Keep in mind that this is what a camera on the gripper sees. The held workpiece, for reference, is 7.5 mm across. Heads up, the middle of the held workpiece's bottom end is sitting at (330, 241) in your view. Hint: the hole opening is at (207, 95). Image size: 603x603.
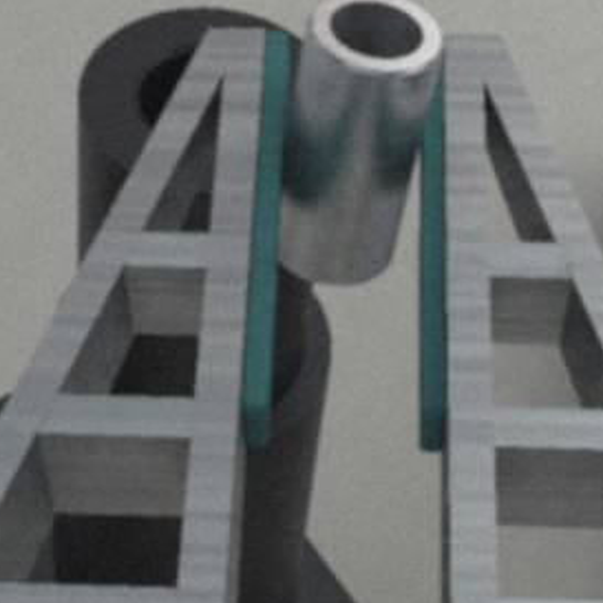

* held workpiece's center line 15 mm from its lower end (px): (375, 37)
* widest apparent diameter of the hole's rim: 139 px
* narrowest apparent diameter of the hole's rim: 98 px
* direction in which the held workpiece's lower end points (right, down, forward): [-0.16, 0.76, 0.63]
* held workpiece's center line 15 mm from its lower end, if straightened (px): (356, 57)
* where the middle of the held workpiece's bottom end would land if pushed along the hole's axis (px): (325, 277)
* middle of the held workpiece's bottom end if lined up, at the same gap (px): (210, 58)
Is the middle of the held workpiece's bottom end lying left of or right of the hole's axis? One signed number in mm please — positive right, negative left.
8.3
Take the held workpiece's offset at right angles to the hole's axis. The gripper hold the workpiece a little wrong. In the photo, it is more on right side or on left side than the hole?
Right side
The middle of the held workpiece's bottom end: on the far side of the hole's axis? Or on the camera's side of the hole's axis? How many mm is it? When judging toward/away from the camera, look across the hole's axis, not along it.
camera's side, 14.2 mm
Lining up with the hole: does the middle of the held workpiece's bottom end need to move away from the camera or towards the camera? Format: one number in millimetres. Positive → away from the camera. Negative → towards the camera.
14.2
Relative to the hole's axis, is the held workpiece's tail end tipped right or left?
right
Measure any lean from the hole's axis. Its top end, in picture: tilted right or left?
right
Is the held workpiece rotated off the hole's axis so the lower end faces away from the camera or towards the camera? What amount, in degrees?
towards, 7°
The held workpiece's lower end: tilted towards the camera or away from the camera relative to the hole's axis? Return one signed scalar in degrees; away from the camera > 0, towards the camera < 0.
-7
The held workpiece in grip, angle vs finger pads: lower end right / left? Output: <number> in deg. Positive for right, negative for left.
-8
